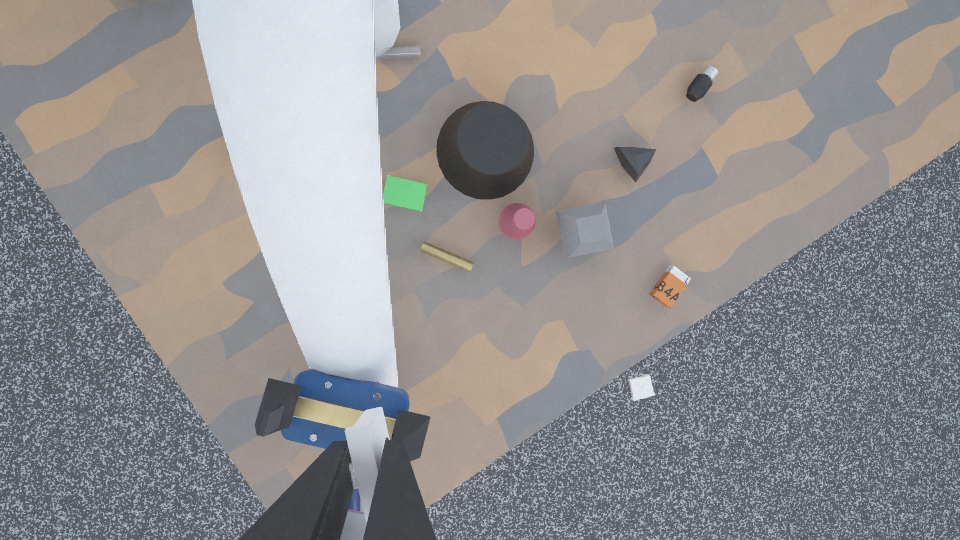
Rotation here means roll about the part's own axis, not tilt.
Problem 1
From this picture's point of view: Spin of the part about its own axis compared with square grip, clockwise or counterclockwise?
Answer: Counterclockwise
